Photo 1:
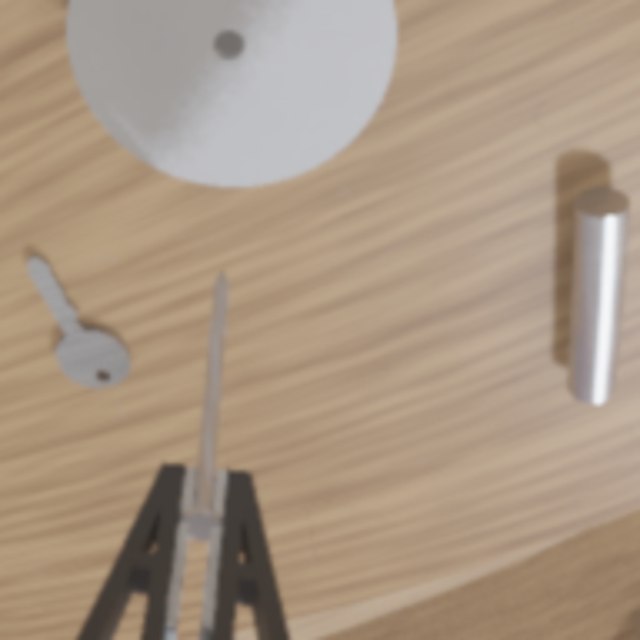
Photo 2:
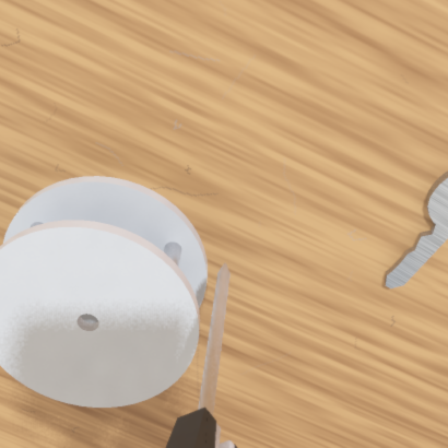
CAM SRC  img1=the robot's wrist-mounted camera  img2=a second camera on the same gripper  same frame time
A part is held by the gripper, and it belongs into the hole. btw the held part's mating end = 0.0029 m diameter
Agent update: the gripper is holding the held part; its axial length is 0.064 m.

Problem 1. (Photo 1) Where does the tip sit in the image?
(222, 270)
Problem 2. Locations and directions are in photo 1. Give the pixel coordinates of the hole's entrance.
(229, 45)
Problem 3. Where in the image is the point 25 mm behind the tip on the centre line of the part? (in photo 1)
(216, 352)
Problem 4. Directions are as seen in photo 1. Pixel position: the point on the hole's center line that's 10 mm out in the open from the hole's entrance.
(225, 66)
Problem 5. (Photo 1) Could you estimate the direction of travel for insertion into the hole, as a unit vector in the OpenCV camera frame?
[0.07, -0.43, 0.90]
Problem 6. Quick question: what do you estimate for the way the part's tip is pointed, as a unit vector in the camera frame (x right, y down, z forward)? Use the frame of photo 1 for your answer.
[0.06, -0.43, 0.90]
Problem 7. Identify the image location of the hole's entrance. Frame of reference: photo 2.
(88, 322)
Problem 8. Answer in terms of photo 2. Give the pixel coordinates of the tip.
(225, 263)
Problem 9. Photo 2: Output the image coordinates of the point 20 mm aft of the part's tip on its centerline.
(218, 318)
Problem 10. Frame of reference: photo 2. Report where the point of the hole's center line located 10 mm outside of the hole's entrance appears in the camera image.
(78, 349)
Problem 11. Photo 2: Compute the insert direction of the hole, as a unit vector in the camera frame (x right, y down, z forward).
[0.08, -0.43, 0.90]
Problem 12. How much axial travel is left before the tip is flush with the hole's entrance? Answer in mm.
6.4 mm
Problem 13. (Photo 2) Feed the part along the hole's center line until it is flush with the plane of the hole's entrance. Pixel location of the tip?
(227, 247)
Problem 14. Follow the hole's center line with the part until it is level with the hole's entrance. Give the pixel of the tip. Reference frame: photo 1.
(224, 252)
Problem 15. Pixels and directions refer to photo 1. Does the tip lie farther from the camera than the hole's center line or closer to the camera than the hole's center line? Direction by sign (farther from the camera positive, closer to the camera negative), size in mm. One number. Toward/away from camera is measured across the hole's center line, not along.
+44.4
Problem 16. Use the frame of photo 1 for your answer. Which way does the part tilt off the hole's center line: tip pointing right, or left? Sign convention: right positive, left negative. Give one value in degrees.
-1
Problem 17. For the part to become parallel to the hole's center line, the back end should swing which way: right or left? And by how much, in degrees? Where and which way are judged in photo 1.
1° left
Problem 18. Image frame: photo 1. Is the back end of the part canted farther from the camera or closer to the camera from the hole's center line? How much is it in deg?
0°
